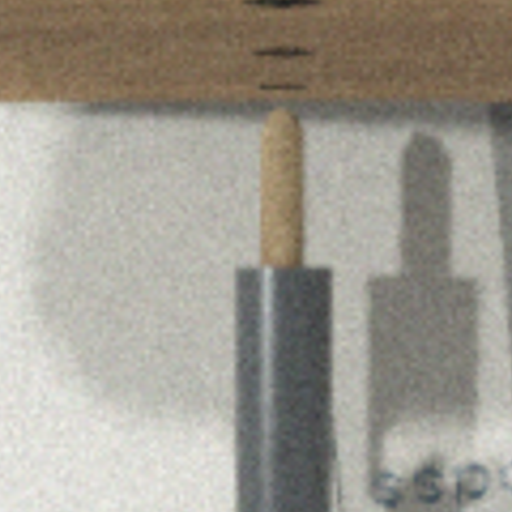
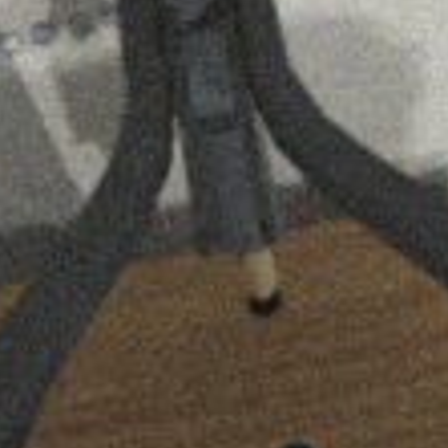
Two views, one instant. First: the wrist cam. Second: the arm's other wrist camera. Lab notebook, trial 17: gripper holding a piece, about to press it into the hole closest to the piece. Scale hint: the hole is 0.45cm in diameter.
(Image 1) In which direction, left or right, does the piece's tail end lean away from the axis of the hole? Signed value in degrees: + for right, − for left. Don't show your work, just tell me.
0

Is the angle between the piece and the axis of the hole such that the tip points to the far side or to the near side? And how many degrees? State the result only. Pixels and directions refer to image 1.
0 degrees
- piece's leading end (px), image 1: [283, 110]
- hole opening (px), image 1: [283, 87]
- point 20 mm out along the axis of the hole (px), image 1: [283, 318]
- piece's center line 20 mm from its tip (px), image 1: [283, 341]
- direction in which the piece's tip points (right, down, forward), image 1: [0.00, -0.99, -0.15]
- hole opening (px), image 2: [265, 302]
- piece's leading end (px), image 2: [262, 292]
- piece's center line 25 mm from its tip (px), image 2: [232, 165]
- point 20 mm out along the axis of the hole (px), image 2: [241, 203]
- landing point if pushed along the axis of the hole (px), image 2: [265, 302]
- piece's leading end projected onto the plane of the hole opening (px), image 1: [283, 87]
